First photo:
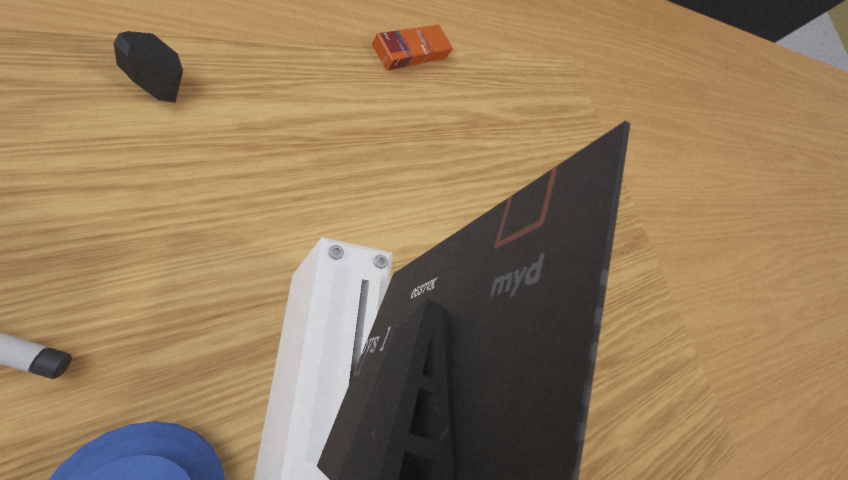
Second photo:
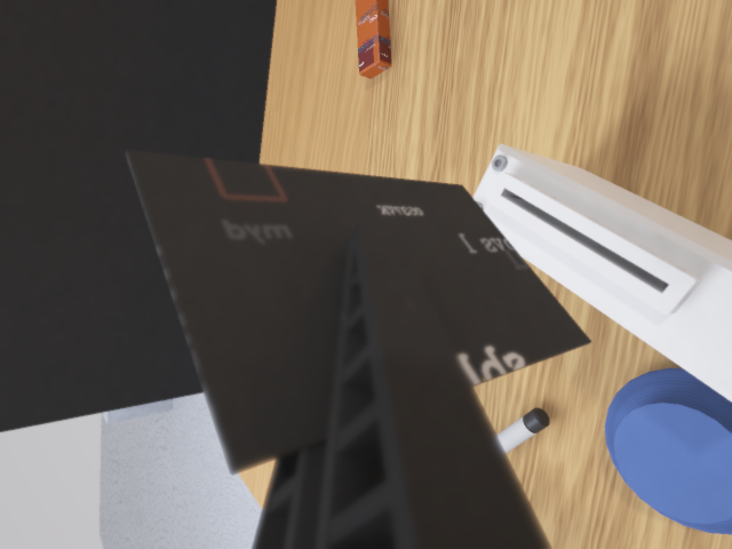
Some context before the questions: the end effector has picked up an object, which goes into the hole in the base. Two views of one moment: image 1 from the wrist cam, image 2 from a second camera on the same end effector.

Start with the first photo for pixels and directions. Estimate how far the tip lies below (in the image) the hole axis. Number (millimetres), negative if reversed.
0.3
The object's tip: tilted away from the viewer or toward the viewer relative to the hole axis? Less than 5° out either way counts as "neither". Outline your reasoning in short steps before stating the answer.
Tip at (360, 360)
50 mm back along its center line: (437, 349)
If it were straight, that would be at (449, 347)
The difference has a component of 11.4 px toward the viewer
At about 5.09 px/mm, that's 11.4 / 5.09 = 2.2 mm
Its tail end leans asin(2.2 / 50) = 3° that way, so its tip points away from the viewer
Answer: neither
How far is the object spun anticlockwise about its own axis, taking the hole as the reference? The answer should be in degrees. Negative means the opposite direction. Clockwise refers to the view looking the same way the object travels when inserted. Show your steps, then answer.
Across its tip, its midline runs from (320, 460) to (392, 278)
Matched to the hole, that would run from (347, 464) to (371, 271)
So it's rolled about 16° clockwise
Answer: -16
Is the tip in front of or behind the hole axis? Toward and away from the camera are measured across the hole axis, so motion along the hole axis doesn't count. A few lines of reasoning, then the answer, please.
The first photo: tip at (360, 360), hole at (355, 360)
The second photo: tip at (519, 256), hole at (573, 233)
Let g be the gap along the axis, d the offset away from the first photo's camera, and s the offset downward in the first photo
s ≈ 0.3 mm
In the first photo it looks 1.1 mm out along the axis: 0.3 g + 0.96 d = 1.1
In the second photo it looks 11.6 mm out along the axis: 0.42 g - 0.18 d - 0.89 s = 11.6
Solving: g = 25.4 mm, d = -6.8 mm
Answer: In front
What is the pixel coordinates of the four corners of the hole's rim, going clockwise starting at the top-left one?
(362, 279), (369, 280), (348, 452), (339, 452)
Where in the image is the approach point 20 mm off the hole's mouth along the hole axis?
(376, 356)
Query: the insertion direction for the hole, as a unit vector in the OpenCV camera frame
[-0.46, 0.28, 0.84]
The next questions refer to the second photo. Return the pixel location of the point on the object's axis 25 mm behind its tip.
(457, 260)
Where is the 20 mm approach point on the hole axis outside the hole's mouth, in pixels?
(538, 230)
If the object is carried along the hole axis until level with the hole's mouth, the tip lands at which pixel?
(566, 256)
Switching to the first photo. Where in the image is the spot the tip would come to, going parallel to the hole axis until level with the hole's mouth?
(335, 364)
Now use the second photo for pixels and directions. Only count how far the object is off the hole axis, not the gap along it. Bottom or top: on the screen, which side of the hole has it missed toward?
bottom
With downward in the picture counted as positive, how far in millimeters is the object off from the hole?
+6.7 mm
